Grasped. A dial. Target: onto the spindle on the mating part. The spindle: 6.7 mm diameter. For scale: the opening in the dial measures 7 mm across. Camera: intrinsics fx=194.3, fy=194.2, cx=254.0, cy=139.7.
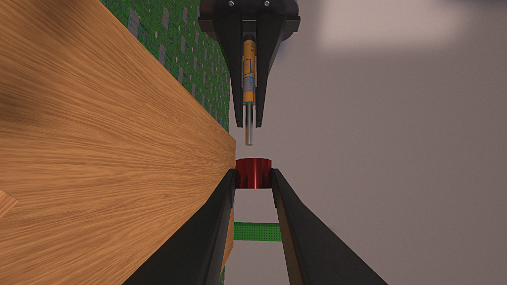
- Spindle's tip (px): (249, 144)
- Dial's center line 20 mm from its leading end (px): (253, 184)
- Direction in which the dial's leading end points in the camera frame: [-0.01, -0.97, 0.24]
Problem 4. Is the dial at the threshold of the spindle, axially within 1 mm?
No
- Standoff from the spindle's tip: 13.4 mm
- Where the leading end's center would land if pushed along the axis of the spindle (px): (253, 145)
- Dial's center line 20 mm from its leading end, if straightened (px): (253, 184)
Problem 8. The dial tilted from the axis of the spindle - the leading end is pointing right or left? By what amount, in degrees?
0 degrees
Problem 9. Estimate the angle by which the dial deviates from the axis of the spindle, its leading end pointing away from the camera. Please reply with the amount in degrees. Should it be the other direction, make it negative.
-2
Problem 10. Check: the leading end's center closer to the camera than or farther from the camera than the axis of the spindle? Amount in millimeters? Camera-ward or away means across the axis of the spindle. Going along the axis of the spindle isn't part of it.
Can't tell exactly from this view: somewhere between 2.0 mm closer and 12.0 mm farther. I'd look again from closer, or from another side.
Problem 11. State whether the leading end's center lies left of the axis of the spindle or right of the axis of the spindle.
Right
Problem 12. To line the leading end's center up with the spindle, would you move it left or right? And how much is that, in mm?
Left, 3.7 mm
